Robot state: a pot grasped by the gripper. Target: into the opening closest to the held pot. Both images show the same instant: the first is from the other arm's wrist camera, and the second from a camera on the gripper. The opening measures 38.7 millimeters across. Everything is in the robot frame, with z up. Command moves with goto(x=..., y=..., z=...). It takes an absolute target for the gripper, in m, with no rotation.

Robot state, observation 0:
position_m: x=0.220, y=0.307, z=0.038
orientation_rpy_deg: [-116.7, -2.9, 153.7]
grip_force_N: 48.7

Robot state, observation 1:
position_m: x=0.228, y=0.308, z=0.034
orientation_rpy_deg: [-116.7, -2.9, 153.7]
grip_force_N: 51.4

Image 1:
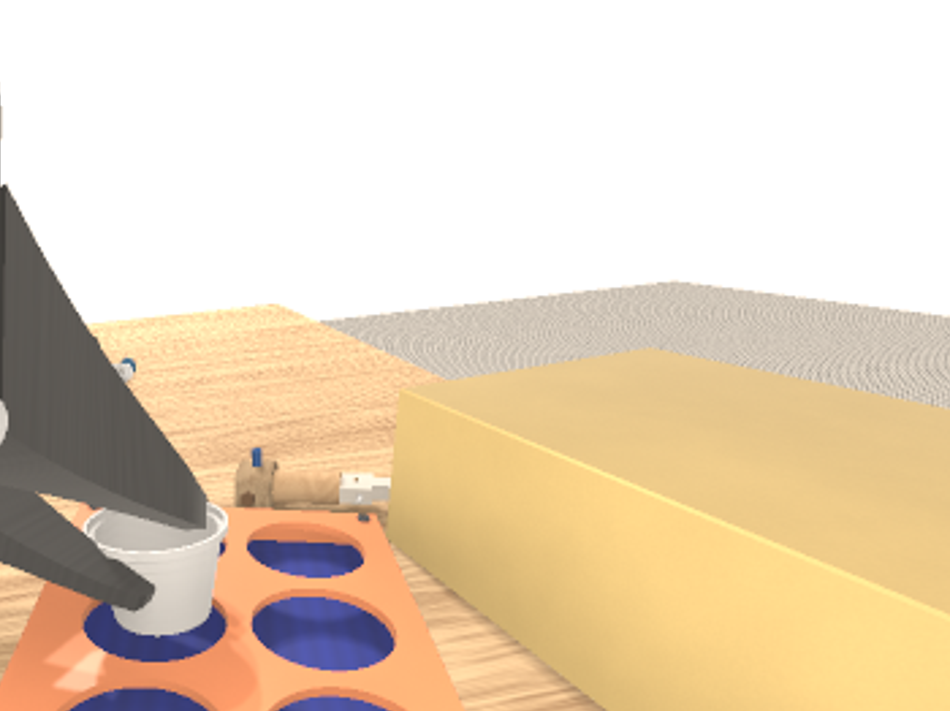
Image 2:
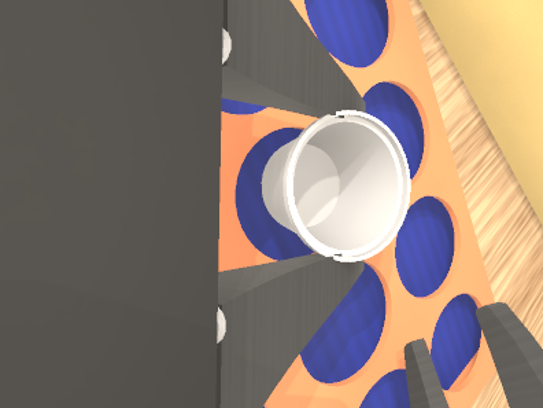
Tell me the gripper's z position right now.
0.034 m

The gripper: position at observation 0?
x=0.220, y=0.307, z=0.038

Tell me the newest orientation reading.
[-116.7, -2.9, 153.7]
